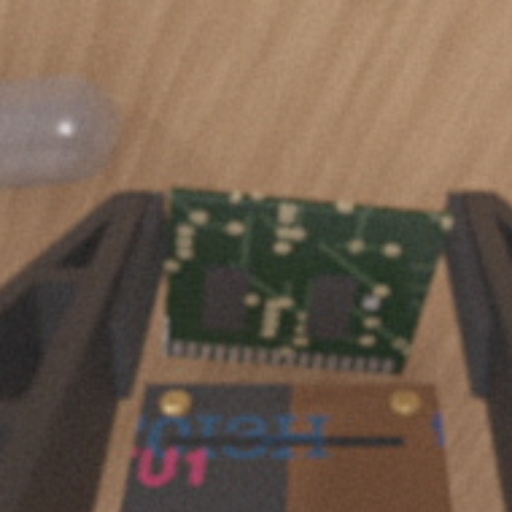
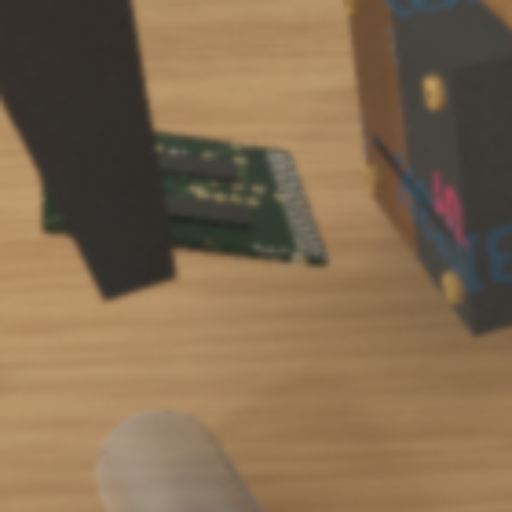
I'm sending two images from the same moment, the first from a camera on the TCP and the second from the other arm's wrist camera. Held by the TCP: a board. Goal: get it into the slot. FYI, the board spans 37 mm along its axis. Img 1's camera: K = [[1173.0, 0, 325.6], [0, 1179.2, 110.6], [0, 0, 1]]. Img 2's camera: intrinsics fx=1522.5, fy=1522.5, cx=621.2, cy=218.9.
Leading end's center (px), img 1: [283, 361]
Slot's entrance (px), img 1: [286, 441]
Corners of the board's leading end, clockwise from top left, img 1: [164, 347], [402, 366], [402, 376], [162, 356]
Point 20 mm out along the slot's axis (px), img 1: [284, 333]
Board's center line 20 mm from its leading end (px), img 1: [297, 282]
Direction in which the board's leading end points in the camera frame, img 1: [-0.12, 0.67, 0.73]
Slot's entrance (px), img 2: [410, 185]
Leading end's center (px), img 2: [307, 205]
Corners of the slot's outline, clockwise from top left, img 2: [372, 130], [452, 233], [453, 248], [373, 144]
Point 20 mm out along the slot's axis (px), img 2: [279, 218]
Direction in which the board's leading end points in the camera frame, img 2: [0.89, 0.13, 0.43]
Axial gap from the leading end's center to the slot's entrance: 15.7 mm
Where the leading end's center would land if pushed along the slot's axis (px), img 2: [410, 180]
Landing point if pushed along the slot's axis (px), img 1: [285, 446]
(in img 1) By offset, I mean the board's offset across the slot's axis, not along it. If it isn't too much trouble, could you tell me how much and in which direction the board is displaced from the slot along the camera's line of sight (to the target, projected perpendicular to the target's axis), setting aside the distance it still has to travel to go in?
1.0 mm toward the camera
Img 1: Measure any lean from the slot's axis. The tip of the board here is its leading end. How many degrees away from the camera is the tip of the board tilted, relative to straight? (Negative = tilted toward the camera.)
21°
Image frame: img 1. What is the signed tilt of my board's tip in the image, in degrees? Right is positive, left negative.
-6°
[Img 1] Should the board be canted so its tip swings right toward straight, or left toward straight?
Right
